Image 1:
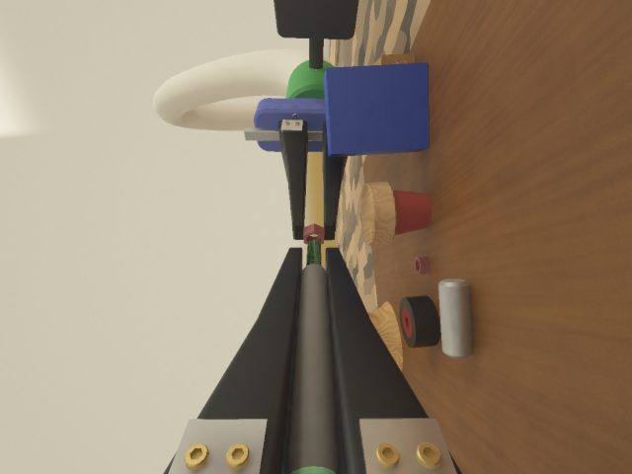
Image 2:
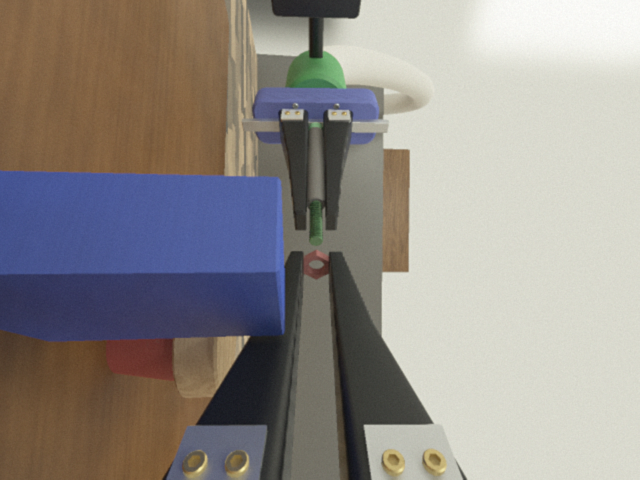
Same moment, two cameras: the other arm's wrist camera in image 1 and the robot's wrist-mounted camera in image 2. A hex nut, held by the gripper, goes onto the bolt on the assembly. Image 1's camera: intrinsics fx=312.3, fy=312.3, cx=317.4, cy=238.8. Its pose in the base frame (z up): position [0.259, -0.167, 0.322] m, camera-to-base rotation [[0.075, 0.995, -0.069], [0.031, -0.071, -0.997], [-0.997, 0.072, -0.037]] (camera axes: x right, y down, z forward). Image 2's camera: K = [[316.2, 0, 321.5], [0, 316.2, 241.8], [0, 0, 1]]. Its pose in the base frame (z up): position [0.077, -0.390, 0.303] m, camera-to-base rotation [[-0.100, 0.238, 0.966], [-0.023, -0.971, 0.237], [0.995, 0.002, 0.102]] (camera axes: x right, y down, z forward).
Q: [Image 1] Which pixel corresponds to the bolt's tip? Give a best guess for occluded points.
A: (314, 245)
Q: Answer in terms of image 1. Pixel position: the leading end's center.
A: (313, 239)
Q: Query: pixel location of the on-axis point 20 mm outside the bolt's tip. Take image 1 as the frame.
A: (314, 231)
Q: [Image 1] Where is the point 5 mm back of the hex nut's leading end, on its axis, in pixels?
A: (313, 233)
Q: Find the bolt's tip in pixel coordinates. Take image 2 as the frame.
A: (316, 241)
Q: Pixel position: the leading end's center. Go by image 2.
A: (316, 261)
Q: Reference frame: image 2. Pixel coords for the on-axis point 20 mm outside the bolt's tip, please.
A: (316, 269)
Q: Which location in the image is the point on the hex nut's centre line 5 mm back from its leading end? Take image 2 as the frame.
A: (316, 266)
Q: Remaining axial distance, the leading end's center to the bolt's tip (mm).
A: 12.9 mm
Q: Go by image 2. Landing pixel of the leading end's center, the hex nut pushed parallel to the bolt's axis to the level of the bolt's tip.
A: (316, 244)
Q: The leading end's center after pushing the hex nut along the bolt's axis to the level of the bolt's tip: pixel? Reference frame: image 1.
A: (313, 248)
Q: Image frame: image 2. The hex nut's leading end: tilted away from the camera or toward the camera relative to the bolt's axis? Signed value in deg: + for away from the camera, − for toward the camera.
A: 22
